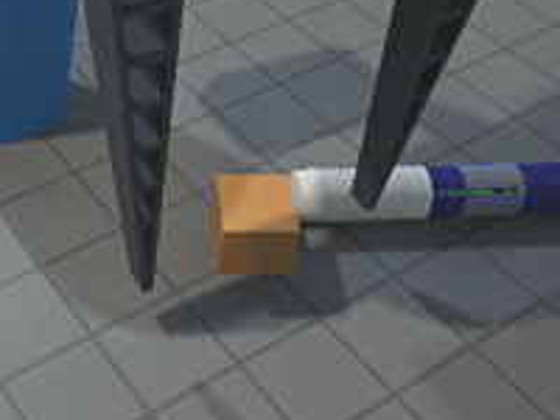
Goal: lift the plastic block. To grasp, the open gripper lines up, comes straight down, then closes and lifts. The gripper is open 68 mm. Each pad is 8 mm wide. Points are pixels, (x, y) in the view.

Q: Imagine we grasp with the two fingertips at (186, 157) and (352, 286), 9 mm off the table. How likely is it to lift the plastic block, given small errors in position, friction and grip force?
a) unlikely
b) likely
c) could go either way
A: c
